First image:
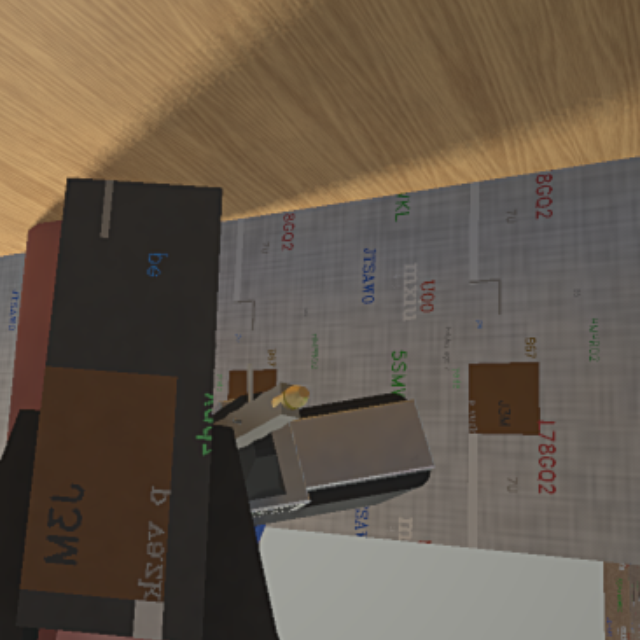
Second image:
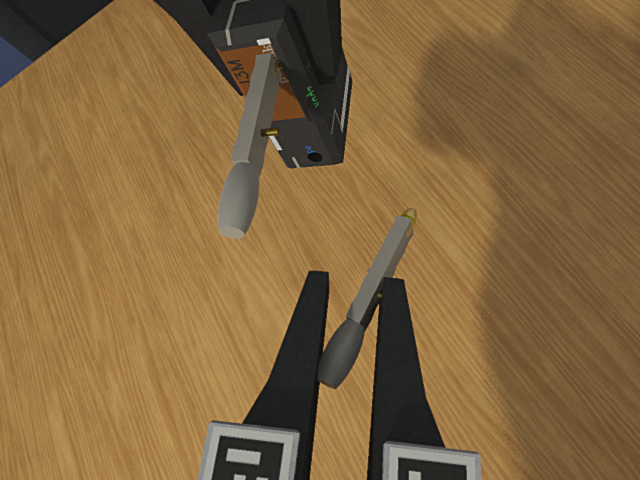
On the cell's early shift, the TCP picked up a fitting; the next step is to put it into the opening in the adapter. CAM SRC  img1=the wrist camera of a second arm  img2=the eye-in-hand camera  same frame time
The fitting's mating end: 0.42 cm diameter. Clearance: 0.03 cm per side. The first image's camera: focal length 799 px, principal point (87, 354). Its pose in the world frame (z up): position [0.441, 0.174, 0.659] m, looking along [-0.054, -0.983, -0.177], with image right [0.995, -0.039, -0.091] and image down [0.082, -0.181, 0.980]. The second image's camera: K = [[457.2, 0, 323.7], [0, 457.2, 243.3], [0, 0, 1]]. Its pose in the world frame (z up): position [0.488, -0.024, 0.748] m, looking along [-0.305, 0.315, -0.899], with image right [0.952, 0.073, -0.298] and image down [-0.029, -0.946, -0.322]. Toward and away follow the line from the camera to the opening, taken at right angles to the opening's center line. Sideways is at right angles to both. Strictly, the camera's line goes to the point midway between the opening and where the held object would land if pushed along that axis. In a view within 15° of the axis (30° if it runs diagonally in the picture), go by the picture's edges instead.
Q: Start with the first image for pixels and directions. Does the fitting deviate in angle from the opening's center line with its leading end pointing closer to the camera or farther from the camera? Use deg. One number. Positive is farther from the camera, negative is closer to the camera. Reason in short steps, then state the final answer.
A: Leading end at (303, 392)
20 mm back along its center line: (250, 422)
If it were straight, that would be at (281, 417)
The difference has a component of 20.7 px closer to the camera
At about 4.56 px/mm, that's 20.7 / 4.56 = 4.5 mm
Its tail end leans asin(4.5 / 20) = 13° that way, so its leading end points farther from the camera
=> 13

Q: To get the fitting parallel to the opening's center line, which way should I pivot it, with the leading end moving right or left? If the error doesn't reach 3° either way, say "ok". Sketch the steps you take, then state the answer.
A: Leading end at (303, 392)
20 mm back along its center line: (250, 422)
If it were straight, that would be at (281, 417)
The difference has a component of 27.1 px left
At about 4.88 px/mm, that's 27.1 / 4.88 = 5.6 mm
Its tail end leans asin(5.6 / 20) = 16° that way, so its leading end points right
=> left
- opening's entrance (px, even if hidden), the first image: (148, 336)
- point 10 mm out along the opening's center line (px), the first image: (145, 355)
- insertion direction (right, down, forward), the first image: [-0.03, -0.31, -0.95]
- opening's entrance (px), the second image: (315, 157)
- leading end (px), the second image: (412, 210)
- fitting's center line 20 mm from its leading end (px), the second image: (381, 272)
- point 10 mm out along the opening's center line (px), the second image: (311, 184)
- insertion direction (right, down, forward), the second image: [0.11, -0.90, 0.43]
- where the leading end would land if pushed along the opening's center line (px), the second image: (414, 146)
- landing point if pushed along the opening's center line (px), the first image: (334, 357)

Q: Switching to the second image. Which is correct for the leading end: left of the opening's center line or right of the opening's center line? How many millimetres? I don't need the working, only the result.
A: 28.8 mm right

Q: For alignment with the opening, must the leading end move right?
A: no
